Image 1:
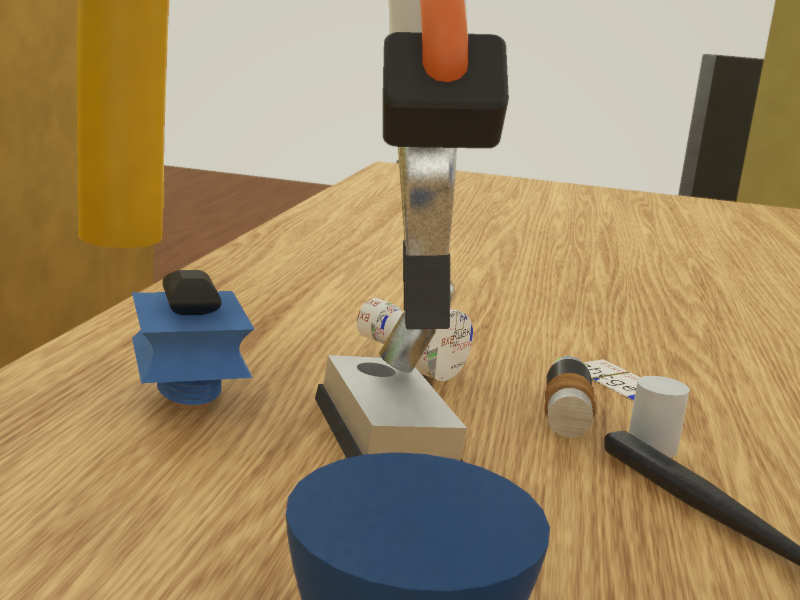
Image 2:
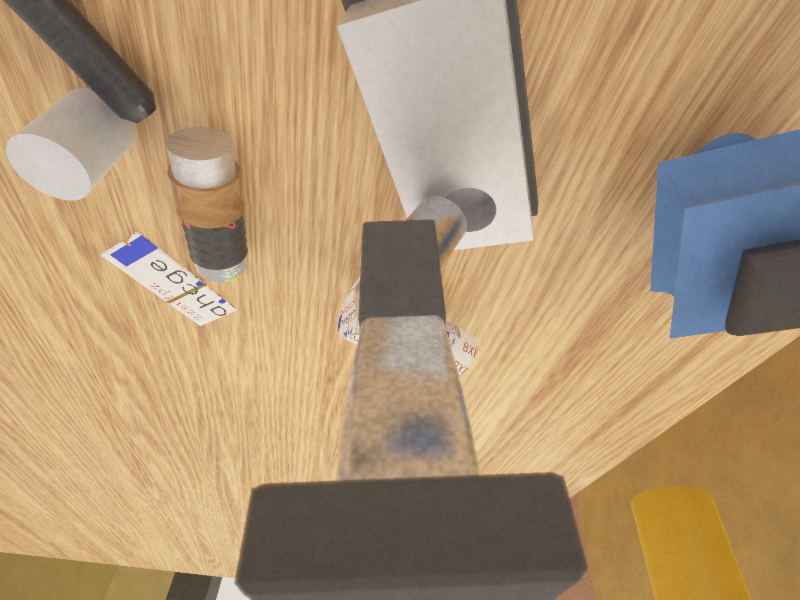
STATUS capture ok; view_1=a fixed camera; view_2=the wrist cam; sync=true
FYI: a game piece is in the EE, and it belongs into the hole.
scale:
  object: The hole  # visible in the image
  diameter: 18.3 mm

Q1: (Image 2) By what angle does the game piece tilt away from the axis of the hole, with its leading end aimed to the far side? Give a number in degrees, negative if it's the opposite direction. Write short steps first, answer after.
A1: Leading end at [442, 218]
10 mm back along its center line: [428, 236]
If it were straight, that would be at [439, 238]
The difference has a component of 0.1 px to the far side
At about 2.4 px/mm, that's 0.1 / 2.4 = 0.0 mm
Its back end leans asin(0.0 / 10) = 0° that way
Answer: 0
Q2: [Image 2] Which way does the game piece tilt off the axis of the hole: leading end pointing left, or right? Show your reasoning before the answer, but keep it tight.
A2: Leading end at [442, 218]
10 mm back along its center line: [428, 236]
If it were straight, that would be at [439, 238]
The difference has a component of 11.1 px left
At about 3.17 px/mm, that's 11.1 / 3.17 = 3.5 mm
Its back end leans asin(3.5 / 10) = 20° that way, so its leading end points right
Answer: right
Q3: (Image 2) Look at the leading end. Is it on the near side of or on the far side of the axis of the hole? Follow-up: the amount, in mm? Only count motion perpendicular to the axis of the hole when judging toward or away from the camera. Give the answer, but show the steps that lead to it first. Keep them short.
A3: Image 2: leading end at [442, 218], hole at [468, 210]
Image 1: leading end at [395, 362], hole at [376, 369]
Let g be the gap along the axis, d the offset away from image 2's camera, and s the offset to the right in image 2
s ≈ -8.3 mm
In image 2 it looks 3.0 mm out along the axis: 0.61 g + 0.79 d + 0.03 s = 3.0
In image 1 it looks 4.7 mm out along the axis: 0.94 g + 0.34 d - 0.01 s = 4.7
Solving: g = 4.8 mm, d = 0.4 mm
Answer: far side, 0.4 mm
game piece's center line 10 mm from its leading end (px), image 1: [405, 344]
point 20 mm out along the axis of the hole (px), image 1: [382, 329]
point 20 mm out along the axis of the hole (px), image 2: [465, 251]
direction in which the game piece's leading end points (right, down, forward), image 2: [0.48, -0.67, 0.57]
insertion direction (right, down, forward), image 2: [0.14, -0.75, 0.65]
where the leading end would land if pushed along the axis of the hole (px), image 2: [443, 209]
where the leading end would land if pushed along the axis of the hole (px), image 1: [393, 371]
